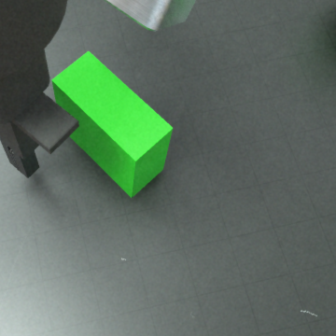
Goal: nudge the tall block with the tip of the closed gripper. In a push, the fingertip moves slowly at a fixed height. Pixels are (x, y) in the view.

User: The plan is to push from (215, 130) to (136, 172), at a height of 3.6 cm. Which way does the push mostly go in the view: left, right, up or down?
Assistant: left

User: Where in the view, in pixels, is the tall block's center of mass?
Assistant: (111, 127)

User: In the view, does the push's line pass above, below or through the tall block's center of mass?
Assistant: Below it

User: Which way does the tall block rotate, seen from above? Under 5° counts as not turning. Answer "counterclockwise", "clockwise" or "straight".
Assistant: clockwise
